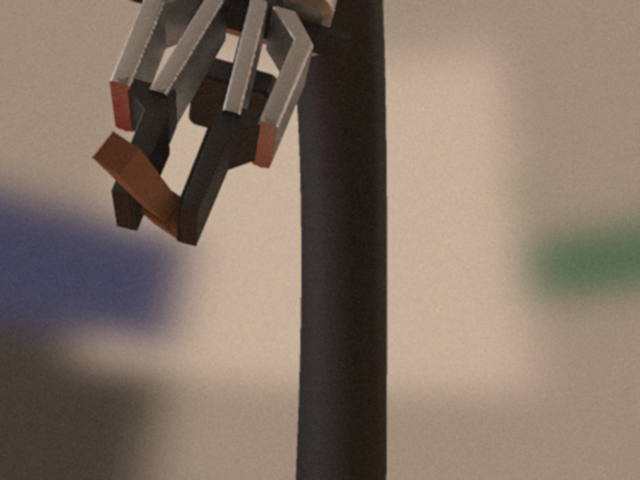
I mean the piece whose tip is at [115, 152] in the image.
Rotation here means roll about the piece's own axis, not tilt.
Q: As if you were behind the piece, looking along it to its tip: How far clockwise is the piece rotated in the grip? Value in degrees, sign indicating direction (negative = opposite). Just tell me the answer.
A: -20
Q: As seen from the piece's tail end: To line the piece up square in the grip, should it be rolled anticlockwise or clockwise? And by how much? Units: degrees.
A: clockwise, 20°
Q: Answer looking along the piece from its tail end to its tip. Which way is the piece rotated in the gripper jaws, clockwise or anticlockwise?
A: anticlockwise
